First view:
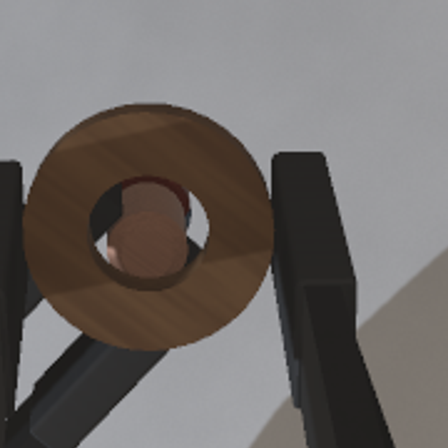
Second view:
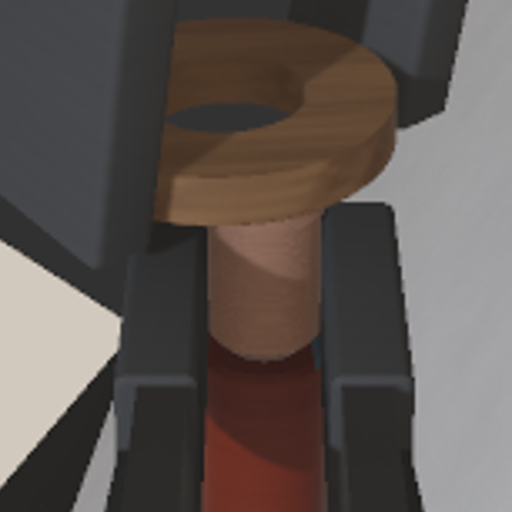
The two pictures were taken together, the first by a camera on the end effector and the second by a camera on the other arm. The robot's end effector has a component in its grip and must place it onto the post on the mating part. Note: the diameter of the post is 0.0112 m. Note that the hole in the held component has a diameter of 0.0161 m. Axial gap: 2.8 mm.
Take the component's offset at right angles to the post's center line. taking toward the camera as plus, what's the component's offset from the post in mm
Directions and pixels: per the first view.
+5.7 mm
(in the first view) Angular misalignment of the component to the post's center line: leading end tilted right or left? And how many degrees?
Right, 2 degrees
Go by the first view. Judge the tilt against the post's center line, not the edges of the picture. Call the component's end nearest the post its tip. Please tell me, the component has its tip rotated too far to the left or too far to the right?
Too far to the right.
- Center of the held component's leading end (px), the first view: (149, 221)
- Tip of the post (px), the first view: (147, 254)
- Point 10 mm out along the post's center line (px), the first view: (148, 280)
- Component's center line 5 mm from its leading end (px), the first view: (148, 233)
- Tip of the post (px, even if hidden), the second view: (264, 187)
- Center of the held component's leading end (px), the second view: (227, 140)
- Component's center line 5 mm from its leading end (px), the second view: (225, 94)
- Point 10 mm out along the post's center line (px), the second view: (265, 93)
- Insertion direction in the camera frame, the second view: [0.00, 0.87, 0.50]
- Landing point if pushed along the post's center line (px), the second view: (227, 165)
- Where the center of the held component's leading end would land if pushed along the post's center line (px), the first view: (149, 215)
